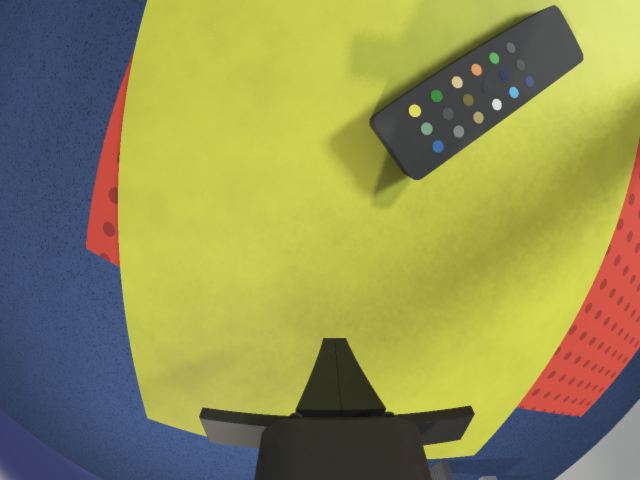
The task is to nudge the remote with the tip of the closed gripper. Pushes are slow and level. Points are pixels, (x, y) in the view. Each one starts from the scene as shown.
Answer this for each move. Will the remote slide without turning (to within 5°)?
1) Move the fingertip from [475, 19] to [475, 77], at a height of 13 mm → No.
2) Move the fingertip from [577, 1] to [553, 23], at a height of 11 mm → Yes.
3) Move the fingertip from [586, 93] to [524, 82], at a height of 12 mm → No.
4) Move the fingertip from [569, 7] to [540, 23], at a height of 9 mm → Yes.
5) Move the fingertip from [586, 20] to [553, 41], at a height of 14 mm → Yes.
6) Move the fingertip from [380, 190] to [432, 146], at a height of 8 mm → Yes.
